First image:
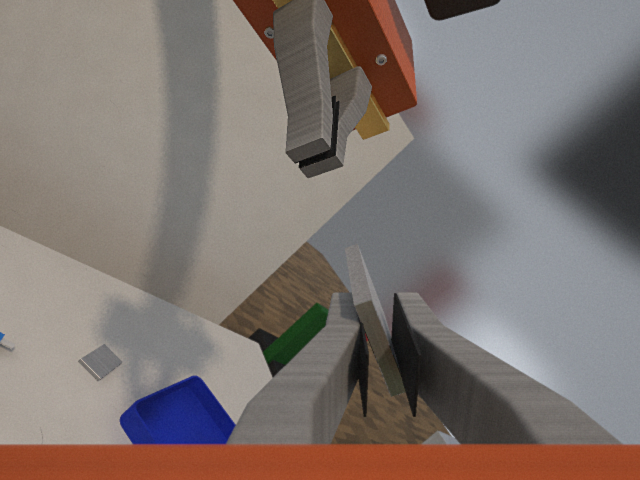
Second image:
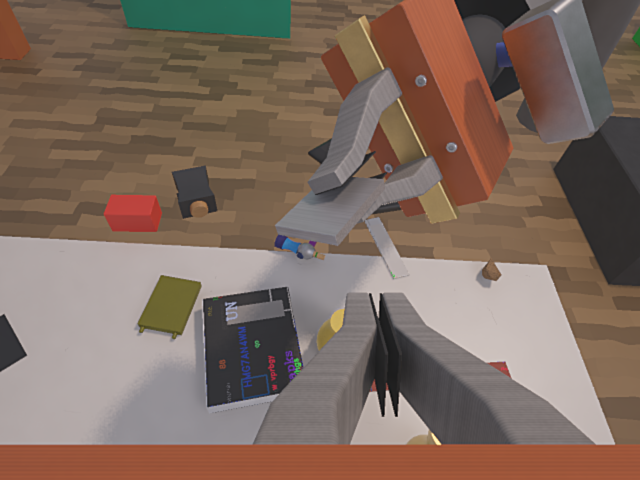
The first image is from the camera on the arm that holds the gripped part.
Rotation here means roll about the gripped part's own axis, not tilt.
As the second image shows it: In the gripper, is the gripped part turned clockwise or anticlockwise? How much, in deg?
Clockwise, 21 degrees
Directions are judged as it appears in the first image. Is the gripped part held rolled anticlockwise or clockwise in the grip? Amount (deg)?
Anticlockwise, 21 degrees
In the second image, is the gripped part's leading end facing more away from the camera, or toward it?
Toward
